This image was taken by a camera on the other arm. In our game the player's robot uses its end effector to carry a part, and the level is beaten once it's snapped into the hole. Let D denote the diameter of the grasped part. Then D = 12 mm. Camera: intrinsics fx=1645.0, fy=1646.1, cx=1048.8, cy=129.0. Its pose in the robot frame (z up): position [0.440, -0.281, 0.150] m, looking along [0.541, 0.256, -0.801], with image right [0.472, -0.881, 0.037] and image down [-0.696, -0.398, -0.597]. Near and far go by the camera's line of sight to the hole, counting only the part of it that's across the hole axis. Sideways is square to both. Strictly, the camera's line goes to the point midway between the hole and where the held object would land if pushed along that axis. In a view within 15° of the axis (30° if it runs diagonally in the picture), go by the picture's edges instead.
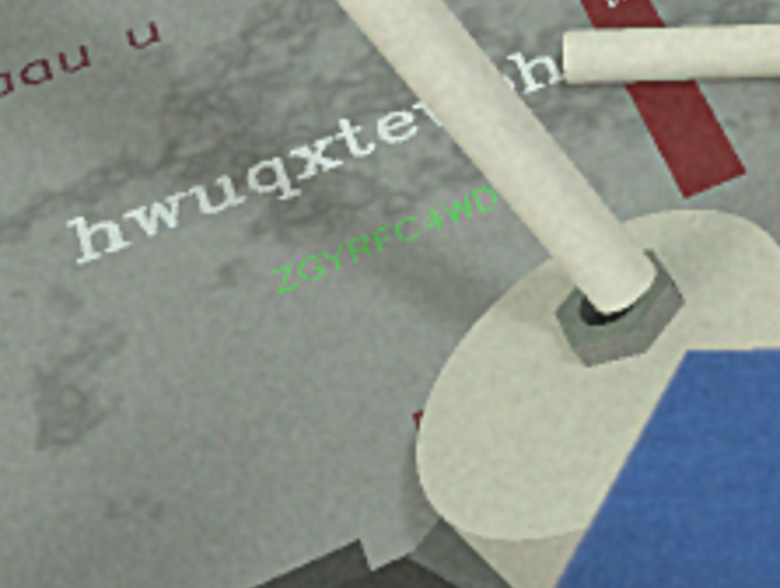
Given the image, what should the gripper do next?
Tilt the part's back end 6° toward the viewer, pivoting on its tip. Move the part 3 mm to the left and 11 mm away from the viewer. Then slide it straight in.

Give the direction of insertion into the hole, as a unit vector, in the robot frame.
[0.00, -0.41, -0.91]

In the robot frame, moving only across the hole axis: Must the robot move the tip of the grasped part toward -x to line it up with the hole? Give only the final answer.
No

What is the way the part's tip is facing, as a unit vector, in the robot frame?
[-0.01, -0.51, -0.86]

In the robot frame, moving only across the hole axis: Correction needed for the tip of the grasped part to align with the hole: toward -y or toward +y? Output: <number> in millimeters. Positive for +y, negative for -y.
10

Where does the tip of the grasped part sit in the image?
(625, 286)

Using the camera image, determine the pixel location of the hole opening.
(612, 297)

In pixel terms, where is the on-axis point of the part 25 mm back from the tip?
(540, 183)

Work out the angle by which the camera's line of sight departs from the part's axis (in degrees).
60

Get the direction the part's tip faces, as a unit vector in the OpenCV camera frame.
[0.41, 0.73, 0.55]

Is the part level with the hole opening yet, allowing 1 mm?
No

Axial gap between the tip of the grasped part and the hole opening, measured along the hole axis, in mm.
8 mm

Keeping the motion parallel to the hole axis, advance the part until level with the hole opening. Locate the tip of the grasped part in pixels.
(647, 315)

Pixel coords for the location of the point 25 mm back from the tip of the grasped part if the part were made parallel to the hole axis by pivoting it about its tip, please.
(550, 186)

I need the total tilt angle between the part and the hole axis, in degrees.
6
